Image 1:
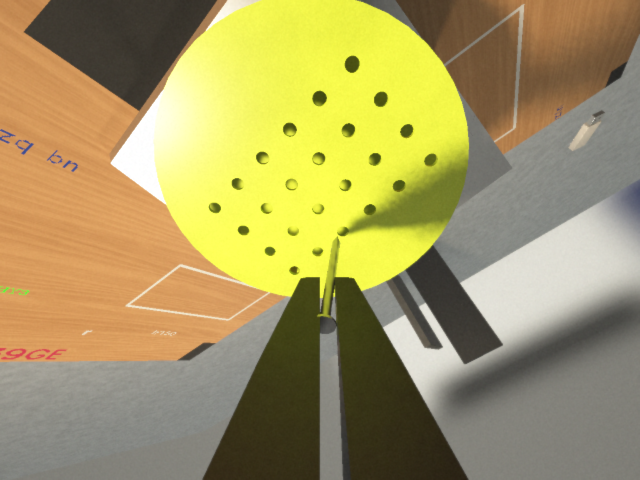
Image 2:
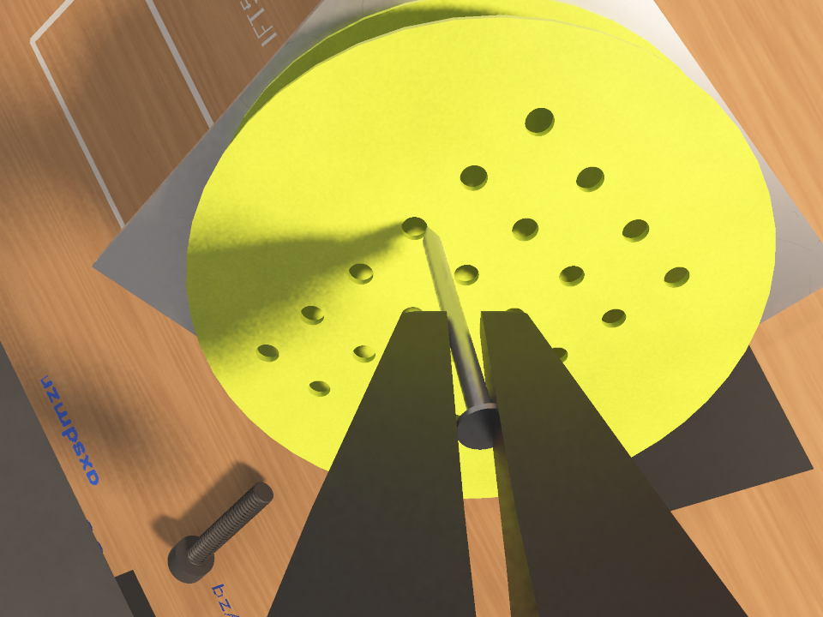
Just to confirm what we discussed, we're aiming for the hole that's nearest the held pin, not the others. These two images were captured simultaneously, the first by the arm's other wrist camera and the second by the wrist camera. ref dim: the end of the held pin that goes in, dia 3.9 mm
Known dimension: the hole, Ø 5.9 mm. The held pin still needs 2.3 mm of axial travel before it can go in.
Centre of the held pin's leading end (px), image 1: x=337, y=236
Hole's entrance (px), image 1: x=342, y=231
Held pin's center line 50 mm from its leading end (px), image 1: x=326, y=307
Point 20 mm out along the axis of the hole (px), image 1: x=345, y=254
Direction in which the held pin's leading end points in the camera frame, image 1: [0.12, -0.53, 0.84]
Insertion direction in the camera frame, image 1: [0.00, -0.53, 0.85]
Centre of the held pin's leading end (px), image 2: x=427, y=227
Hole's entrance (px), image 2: x=414, y=228
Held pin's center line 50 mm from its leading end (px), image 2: x=473, y=387
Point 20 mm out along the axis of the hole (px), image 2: x=414, y=279
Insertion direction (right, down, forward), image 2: [0.00, -0.59, 0.80]
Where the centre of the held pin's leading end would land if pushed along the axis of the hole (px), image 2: x=427, y=222
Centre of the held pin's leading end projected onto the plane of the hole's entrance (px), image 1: x=337, y=234

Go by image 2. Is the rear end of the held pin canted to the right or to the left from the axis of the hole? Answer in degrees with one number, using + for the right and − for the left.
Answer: 7.0

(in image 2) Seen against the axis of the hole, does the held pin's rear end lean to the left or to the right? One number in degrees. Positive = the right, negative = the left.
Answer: 7.0

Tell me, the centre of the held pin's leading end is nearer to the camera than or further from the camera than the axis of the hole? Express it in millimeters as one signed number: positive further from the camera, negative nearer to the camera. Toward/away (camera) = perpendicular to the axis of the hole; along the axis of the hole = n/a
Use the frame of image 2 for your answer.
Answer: -1.4

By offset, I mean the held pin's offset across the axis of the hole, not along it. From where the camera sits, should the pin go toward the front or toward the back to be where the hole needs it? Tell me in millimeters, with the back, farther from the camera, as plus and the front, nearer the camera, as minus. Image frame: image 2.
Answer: +1.4 mm

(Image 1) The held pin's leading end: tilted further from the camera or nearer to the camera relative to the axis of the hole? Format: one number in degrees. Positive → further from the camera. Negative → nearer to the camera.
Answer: 0.8
